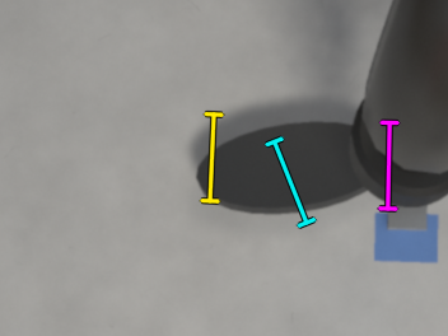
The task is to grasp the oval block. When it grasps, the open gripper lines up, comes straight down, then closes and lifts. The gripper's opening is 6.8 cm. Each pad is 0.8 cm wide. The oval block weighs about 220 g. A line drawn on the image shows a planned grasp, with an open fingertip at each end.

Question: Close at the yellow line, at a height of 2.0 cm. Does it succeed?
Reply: No
